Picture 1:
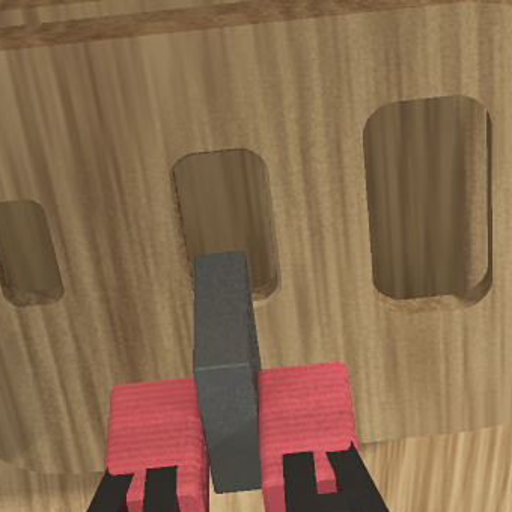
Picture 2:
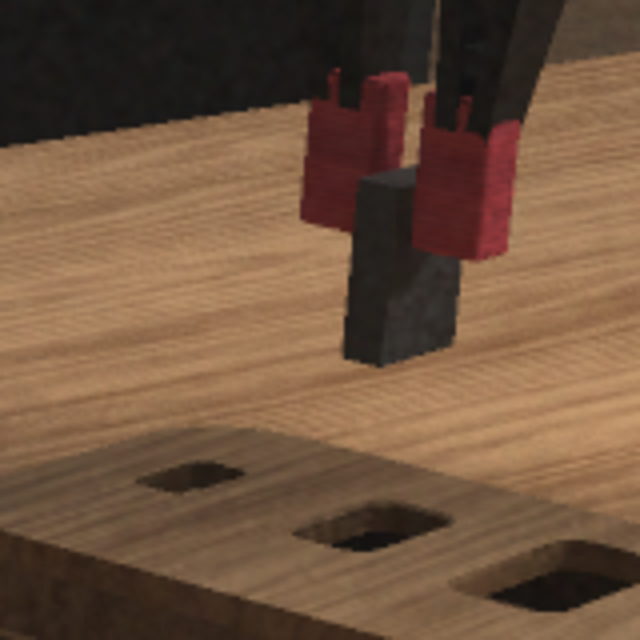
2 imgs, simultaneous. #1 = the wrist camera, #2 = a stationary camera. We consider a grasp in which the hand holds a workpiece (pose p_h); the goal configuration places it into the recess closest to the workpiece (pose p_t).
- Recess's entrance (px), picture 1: [227, 232]
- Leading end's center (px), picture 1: [229, 313]
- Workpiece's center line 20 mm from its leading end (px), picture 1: [231, 422]
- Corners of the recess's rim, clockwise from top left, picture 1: [169, 159], [261, 149], [280, 300], [195, 310]
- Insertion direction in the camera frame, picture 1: [-0.07, -0.61, 0.79]
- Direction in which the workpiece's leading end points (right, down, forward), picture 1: [-0.07, -0.61, 0.79]
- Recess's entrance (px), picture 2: [372, 525]
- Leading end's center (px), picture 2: [397, 352]
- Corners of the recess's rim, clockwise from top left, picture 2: [280, 531], [382, 498], [461, 519], [361, 553]
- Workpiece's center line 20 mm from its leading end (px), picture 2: [414, 186]
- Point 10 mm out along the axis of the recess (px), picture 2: [380, 444]
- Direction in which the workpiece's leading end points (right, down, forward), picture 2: [-0.09, 0.96, 0.27]
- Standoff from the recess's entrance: 21.0 mm
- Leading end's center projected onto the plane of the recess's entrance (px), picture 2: [380, 523]
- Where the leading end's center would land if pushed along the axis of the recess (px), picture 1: [226, 221]
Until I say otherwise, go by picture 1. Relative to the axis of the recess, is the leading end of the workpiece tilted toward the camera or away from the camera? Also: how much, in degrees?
0°
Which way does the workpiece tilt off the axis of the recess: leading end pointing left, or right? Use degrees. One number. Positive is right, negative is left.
0
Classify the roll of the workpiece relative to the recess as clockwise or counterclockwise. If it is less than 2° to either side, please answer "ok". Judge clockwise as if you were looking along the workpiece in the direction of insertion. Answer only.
ok
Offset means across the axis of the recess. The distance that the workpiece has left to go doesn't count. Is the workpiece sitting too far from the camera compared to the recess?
No
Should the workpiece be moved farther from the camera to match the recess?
Yes
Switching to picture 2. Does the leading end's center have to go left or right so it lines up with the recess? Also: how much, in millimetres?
Left, 1.0 mm
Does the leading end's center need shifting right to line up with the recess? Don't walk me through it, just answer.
No
